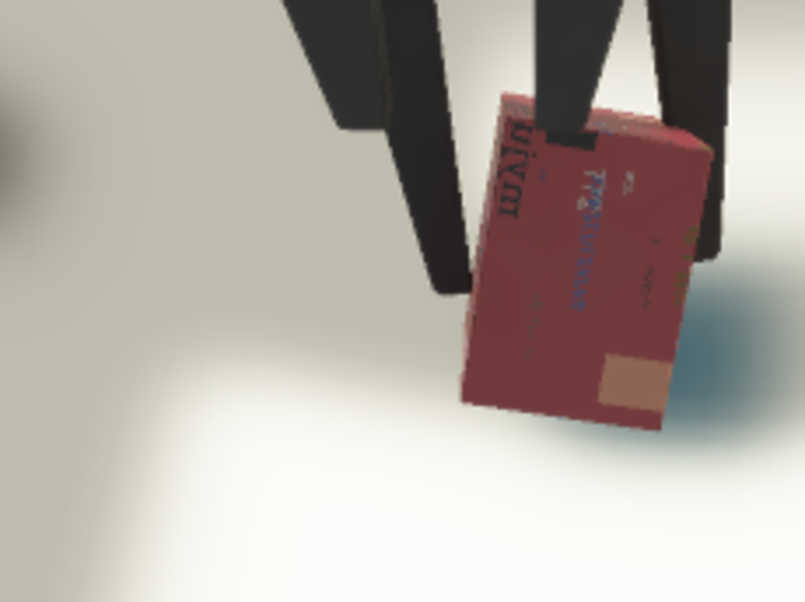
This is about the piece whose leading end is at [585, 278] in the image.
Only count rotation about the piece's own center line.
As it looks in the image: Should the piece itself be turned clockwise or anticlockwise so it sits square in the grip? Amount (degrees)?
16.5° anticlockwise
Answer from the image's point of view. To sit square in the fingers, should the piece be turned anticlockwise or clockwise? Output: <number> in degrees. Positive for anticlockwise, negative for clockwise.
16.5
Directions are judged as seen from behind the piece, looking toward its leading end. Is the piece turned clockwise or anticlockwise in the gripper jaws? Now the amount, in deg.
16.5° anticlockwise
